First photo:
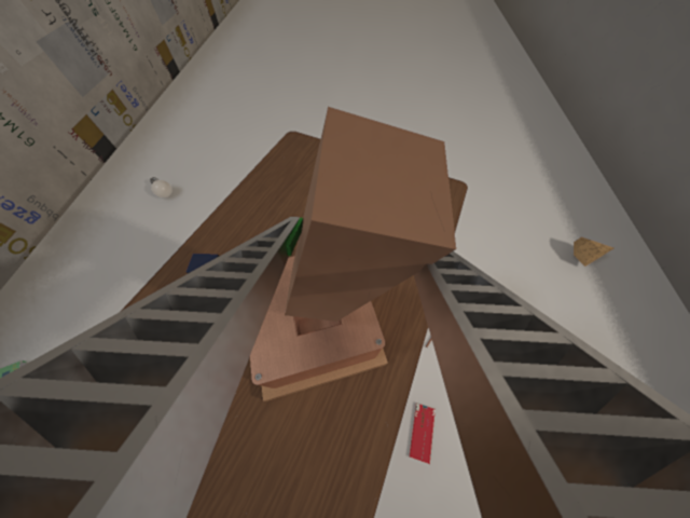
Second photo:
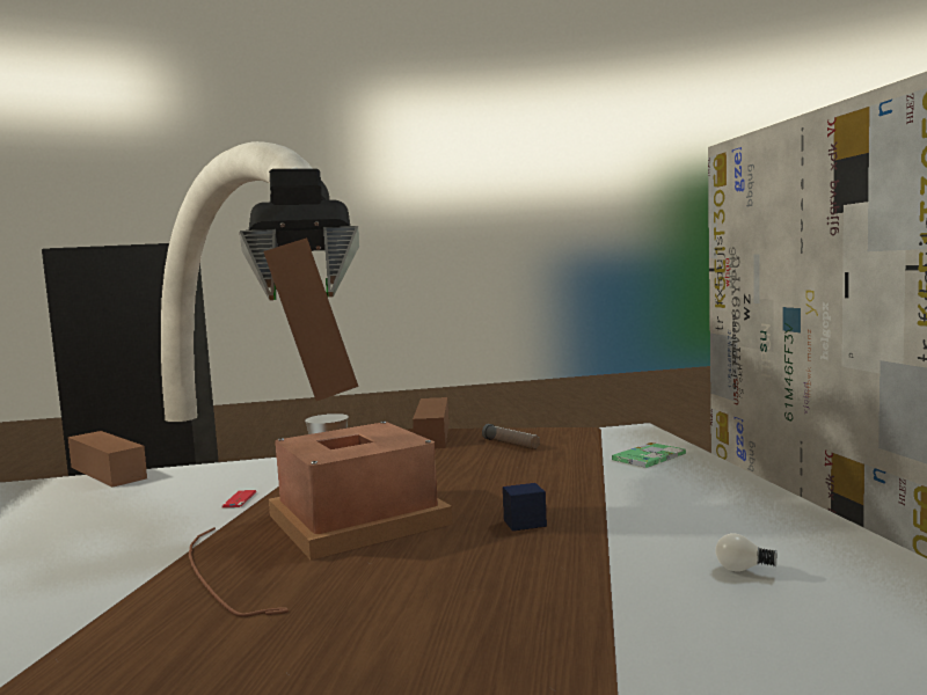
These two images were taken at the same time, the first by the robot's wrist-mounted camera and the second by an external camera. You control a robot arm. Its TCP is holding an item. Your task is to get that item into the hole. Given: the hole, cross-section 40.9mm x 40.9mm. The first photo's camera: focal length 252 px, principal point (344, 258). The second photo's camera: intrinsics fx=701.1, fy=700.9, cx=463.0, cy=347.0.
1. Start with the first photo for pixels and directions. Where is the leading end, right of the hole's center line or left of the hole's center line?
Right

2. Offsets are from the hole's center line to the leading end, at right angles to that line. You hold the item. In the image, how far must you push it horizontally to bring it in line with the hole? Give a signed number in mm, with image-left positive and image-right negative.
+3 mm

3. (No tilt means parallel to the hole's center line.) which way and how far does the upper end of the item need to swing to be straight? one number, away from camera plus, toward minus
+12°

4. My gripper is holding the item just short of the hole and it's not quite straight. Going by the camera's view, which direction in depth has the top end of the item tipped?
Toward the camera
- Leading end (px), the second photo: (337, 393)

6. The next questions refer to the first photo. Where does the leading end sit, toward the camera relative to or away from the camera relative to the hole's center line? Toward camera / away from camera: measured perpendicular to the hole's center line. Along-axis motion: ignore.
Toward
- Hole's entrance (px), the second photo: (345, 441)
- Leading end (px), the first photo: (314, 292)
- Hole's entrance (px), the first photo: (315, 308)
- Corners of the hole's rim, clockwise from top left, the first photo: (289, 293), (331, 283), (341, 323), (297, 335)
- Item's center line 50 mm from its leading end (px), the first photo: (327, 272)

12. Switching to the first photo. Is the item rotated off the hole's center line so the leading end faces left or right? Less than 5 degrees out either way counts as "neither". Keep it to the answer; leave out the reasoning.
Left

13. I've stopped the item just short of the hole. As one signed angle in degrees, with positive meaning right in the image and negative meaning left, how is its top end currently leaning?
11°
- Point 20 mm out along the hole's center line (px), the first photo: (313, 300)

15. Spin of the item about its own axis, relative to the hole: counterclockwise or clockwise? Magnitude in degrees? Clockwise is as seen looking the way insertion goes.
Clockwise, 19 degrees

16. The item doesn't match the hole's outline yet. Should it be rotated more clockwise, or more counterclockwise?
It should be rotated more counterclockwise.
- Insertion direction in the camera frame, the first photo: [-0.01, 0.50, 0.86]
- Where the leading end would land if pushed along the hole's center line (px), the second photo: (341, 440)
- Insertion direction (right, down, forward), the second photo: [0.05, 0.99, 0.11]
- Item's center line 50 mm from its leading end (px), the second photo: (319, 341)
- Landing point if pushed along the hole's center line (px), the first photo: (318, 311)
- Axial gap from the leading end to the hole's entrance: 45 mm
